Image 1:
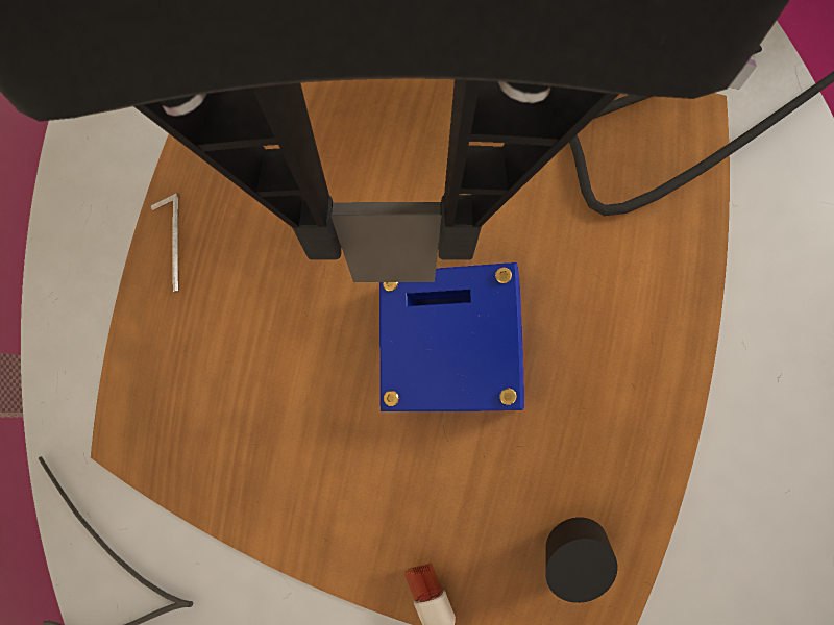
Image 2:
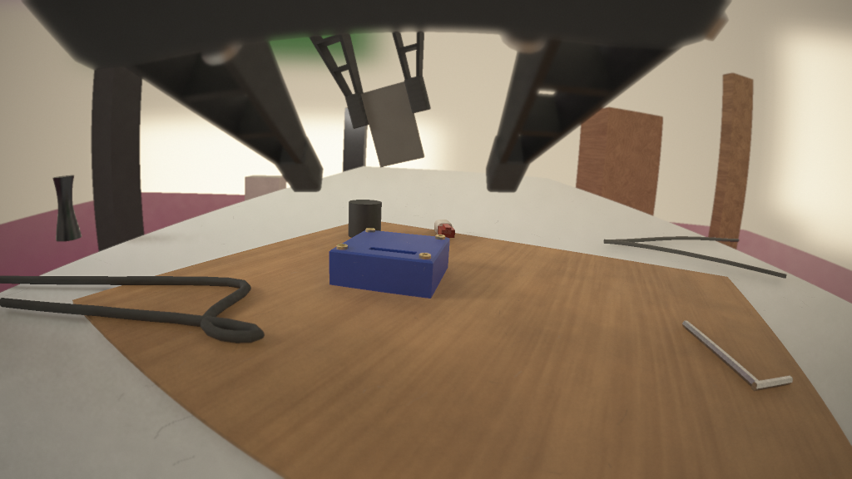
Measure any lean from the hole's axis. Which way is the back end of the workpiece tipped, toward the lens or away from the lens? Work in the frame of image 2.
Toward the lens

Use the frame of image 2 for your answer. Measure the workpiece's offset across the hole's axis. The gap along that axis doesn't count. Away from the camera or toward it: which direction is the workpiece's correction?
Toward the camera.

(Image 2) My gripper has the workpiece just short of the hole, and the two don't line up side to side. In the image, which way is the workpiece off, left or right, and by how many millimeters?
Right, 3.4 mm

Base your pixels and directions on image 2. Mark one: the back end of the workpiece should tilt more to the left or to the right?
right

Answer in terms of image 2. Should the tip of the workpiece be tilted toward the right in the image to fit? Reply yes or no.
no
